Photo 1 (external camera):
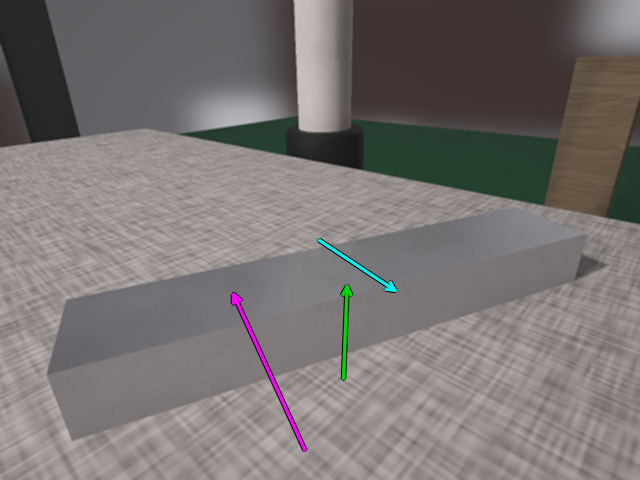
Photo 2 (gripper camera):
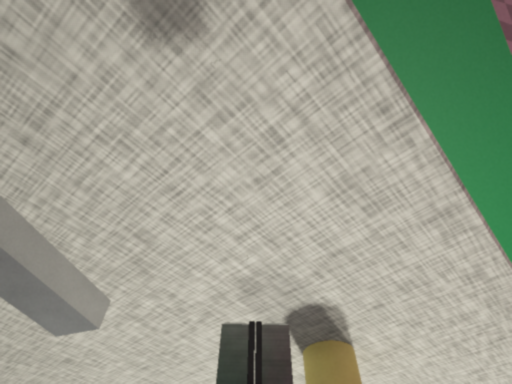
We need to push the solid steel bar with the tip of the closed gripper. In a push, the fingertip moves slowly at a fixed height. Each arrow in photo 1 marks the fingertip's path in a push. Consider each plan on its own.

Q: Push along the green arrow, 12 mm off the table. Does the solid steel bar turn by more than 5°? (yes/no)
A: yes

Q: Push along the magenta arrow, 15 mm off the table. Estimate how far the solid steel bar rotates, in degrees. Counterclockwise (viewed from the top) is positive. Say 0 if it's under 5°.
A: -23
